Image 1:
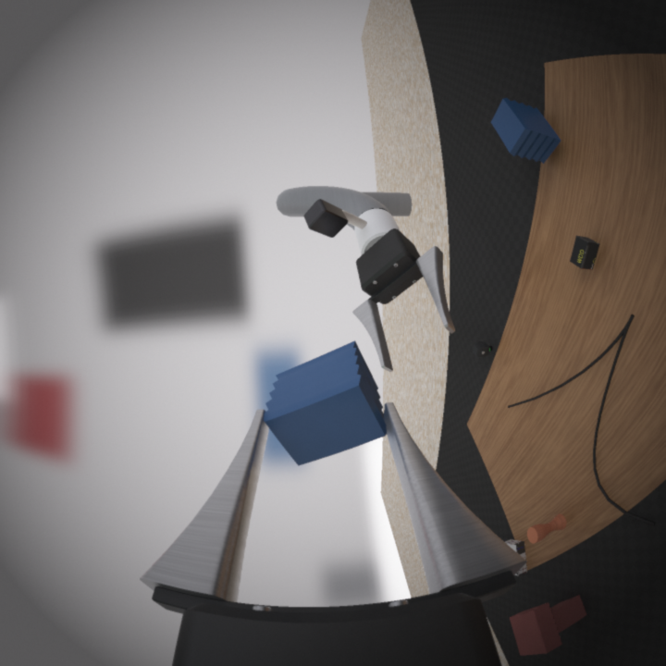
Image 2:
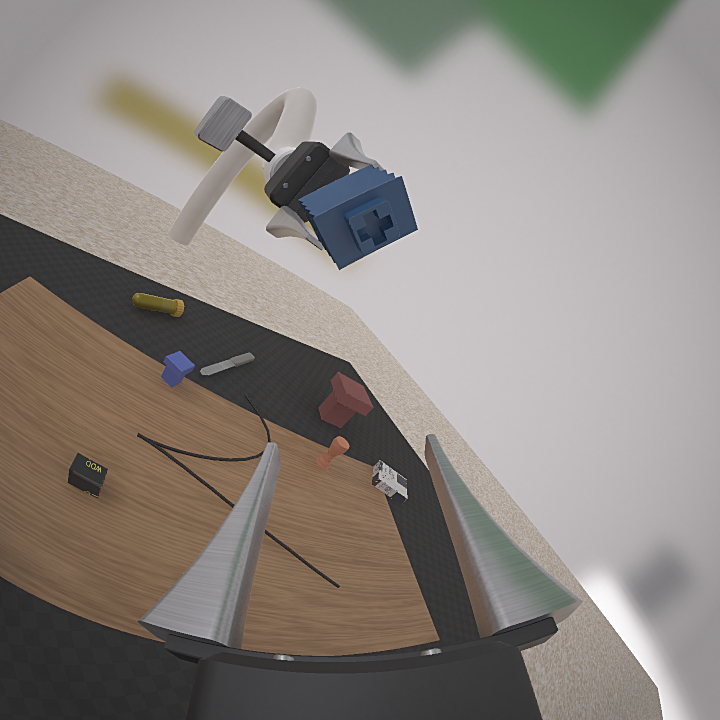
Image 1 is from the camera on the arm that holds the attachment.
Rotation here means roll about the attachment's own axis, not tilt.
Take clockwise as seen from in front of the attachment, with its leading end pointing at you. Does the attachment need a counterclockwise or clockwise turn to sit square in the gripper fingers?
counterclockwise

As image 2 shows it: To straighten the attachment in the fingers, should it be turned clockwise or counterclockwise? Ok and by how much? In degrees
23.4° counterclockwise

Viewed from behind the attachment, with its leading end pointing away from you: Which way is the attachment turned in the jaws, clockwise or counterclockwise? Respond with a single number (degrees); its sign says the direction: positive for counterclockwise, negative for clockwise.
23.4

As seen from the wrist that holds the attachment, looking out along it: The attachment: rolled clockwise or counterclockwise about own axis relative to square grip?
counterclockwise
